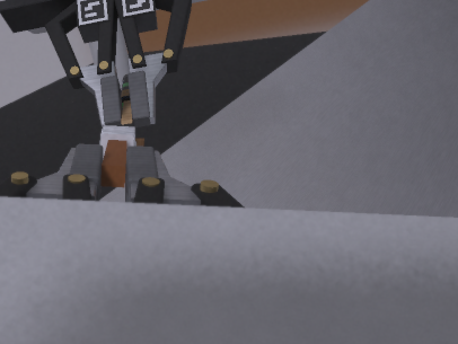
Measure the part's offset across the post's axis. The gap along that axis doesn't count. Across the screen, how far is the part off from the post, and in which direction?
2.8 mm to the left
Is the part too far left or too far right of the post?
left
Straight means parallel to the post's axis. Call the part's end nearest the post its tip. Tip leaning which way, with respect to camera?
Away from the camera.
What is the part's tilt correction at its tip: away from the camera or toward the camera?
The tip needs 10.9° toward the camera.
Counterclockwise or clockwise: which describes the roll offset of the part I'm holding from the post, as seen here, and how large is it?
Clockwise, 12.0°.
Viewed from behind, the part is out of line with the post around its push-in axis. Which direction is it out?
Clockwise
